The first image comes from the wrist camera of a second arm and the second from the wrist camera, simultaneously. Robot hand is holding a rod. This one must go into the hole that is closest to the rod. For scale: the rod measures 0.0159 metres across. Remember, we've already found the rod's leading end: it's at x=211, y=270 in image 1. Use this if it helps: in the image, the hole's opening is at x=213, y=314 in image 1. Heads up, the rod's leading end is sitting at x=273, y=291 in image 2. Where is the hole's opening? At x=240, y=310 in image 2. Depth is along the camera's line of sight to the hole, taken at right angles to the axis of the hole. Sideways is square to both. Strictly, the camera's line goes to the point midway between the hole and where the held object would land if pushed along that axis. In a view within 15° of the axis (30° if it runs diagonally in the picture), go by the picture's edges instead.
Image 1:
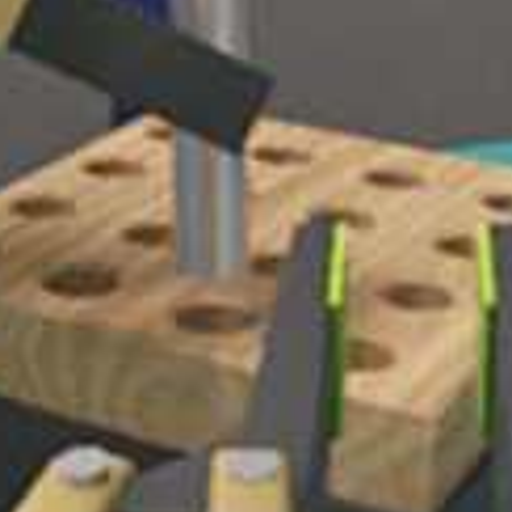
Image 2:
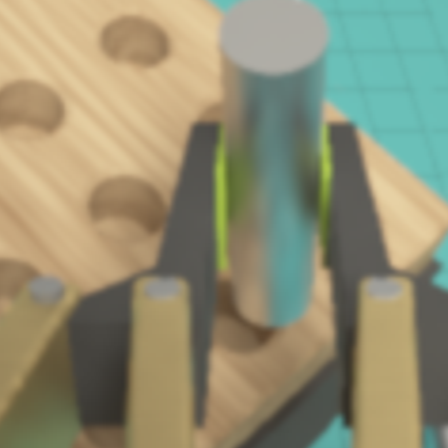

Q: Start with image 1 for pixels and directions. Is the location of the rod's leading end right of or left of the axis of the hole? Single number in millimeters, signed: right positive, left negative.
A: -0.5
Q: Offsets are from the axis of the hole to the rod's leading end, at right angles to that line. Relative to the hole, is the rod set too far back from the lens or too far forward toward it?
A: Too far forward toward the lens, 4.5 mm.
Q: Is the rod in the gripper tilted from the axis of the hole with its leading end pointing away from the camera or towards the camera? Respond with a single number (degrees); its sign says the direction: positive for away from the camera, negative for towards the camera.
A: -12
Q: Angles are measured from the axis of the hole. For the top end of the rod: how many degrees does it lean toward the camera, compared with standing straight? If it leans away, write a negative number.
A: -12°
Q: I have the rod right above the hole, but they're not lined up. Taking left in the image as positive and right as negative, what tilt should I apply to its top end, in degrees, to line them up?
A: -2°
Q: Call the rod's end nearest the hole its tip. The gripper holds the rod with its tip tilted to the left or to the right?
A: The tip is tilted to the right.
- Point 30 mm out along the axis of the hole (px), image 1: x=216, y=182
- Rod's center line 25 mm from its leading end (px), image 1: x=210, y=150
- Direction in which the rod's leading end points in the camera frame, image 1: [0.00, 0.99, 0.11]
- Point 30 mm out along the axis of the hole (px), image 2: x=272, y=236
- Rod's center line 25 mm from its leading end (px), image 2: x=273, y=222
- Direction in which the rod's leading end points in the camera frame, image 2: [0.00, 0.66, 0.75]
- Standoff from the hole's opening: 12.1 mm
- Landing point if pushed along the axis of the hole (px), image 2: x=260, y=319
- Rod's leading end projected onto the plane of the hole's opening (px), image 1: x=210, y=323
